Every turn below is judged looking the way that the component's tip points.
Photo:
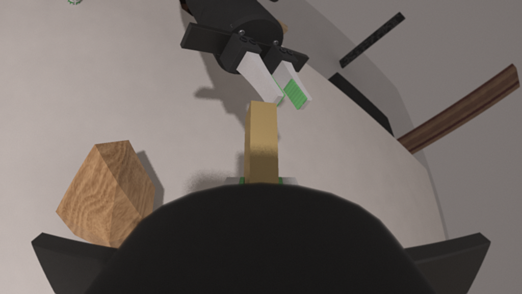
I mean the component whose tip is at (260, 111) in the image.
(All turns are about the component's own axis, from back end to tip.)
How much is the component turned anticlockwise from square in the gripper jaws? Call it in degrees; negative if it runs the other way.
-12
